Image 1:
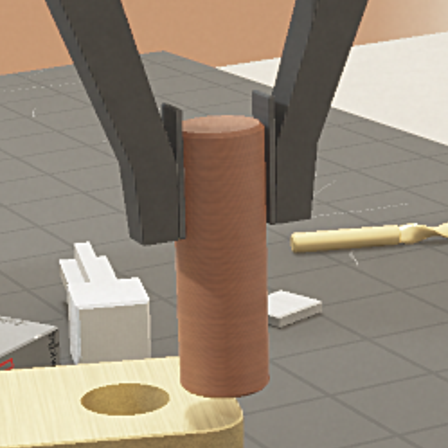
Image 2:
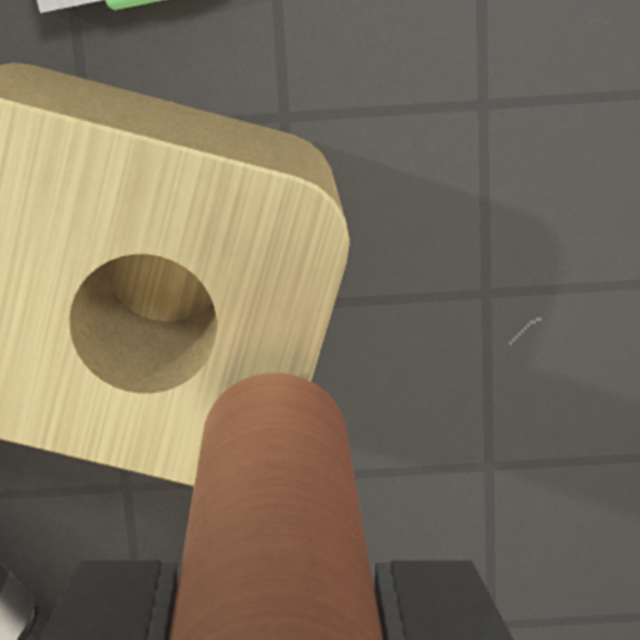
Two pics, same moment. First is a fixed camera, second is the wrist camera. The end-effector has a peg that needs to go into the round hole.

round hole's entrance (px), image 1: x=125, y=399
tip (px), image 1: x=224, y=385
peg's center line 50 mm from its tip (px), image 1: x=219, y=191
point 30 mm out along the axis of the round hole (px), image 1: x=120, y=288
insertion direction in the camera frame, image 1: [0.07, 0.93, 0.37]
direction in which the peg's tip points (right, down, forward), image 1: [0.08, 0.94, 0.34]
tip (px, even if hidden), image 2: x=274, y=438
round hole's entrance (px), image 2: x=143, y=324
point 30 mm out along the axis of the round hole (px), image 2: x=111, y=408
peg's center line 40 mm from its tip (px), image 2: x=275, y=590
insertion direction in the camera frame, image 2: [0.00, -0.23, 0.97]
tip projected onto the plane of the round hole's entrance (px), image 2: x=274, y=421
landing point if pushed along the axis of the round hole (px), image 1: x=225, y=406

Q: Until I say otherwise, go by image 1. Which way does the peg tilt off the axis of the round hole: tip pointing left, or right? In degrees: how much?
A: 0°

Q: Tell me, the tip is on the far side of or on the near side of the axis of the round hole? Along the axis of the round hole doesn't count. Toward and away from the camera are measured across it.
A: near side

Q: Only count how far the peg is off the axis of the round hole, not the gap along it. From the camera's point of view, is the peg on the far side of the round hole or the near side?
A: The near side

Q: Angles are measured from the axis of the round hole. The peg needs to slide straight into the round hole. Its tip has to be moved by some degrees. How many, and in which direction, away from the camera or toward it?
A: 2 degrees, away from the camera.

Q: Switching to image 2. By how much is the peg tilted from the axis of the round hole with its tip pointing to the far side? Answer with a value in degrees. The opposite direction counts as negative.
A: 2

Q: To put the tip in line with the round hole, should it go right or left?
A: left

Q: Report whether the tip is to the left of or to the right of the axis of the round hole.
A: right
